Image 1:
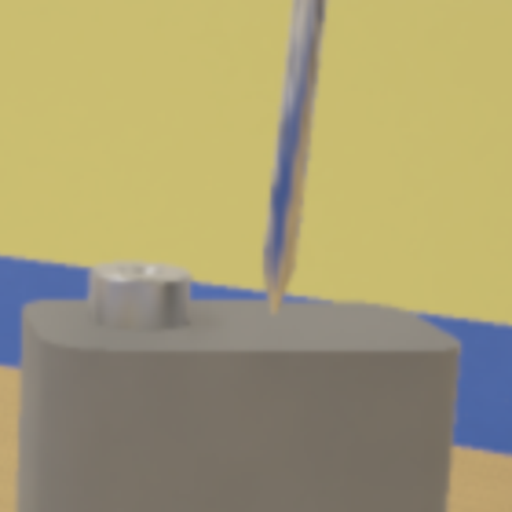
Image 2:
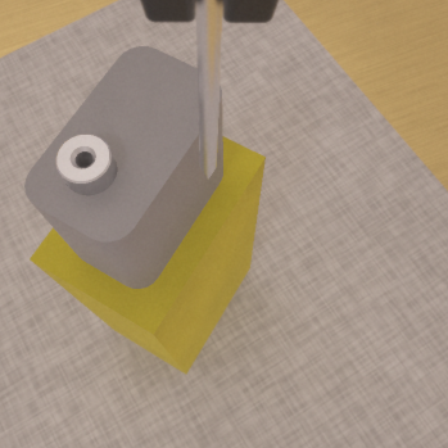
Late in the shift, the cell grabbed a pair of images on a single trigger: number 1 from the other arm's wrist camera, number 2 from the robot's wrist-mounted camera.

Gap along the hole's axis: 0 mm
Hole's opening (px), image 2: (83, 157)
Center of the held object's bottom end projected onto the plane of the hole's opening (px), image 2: (208, 178)
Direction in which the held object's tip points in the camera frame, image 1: [-0.09, 0.98, 0.18]
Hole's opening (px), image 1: (140, 270)
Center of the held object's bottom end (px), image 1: (273, 314)
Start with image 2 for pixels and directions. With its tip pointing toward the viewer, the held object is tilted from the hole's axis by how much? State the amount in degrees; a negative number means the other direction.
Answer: 1
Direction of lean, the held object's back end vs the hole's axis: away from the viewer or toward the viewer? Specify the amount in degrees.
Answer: 1 deg away
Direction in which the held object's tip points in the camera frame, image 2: [-0.01, 0.35, 0.94]
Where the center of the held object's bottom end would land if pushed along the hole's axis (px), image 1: (273, 315)
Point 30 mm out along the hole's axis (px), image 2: (35, 68)
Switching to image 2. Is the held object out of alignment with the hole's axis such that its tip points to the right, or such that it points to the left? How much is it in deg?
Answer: 3 deg left
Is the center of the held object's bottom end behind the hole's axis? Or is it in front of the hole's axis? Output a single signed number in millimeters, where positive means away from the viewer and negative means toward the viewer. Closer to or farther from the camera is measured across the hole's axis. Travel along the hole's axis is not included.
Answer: -15
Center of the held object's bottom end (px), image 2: (208, 178)
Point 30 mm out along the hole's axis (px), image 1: (151, 35)
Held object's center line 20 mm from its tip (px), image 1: (293, 138)
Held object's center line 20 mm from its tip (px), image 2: (208, 124)
